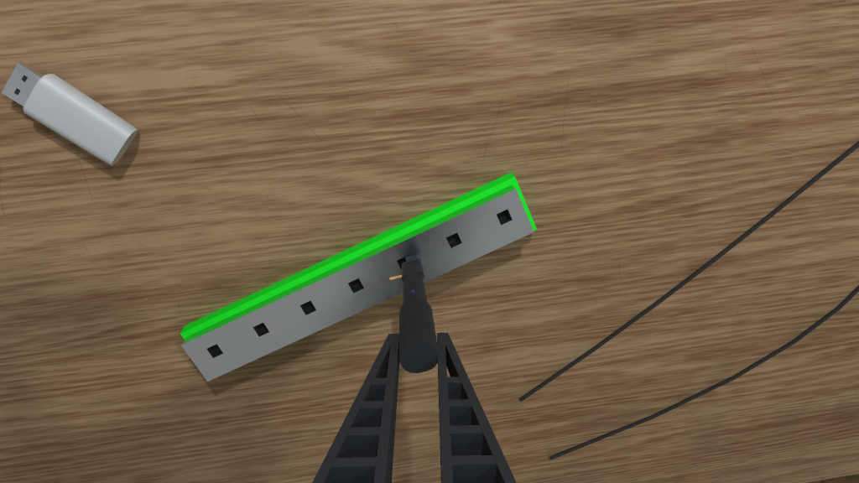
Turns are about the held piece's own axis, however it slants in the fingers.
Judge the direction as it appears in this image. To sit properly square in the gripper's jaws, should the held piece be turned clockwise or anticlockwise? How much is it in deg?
clockwise, 12 degrees
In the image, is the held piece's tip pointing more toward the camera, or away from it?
away
